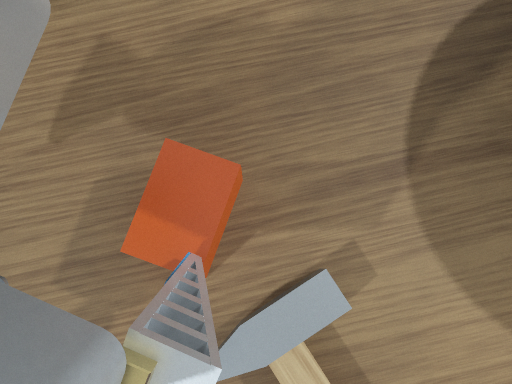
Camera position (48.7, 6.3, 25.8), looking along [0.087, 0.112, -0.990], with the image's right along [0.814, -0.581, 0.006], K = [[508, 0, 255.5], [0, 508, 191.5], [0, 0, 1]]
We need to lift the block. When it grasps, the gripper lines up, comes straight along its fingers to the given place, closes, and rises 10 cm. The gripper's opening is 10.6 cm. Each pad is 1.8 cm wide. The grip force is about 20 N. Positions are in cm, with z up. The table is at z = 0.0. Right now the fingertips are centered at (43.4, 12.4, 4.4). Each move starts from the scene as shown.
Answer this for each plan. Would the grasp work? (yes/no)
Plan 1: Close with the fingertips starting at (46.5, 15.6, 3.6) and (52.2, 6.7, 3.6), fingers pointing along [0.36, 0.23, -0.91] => yes
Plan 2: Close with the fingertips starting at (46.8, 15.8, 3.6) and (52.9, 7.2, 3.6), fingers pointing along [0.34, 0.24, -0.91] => yes
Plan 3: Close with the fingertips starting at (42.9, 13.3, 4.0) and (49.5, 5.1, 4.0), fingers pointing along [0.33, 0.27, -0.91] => yes
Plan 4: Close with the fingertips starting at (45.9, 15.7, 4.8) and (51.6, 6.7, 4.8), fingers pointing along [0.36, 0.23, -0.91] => no
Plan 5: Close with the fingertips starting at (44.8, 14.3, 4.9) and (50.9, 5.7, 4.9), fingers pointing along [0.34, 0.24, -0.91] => no
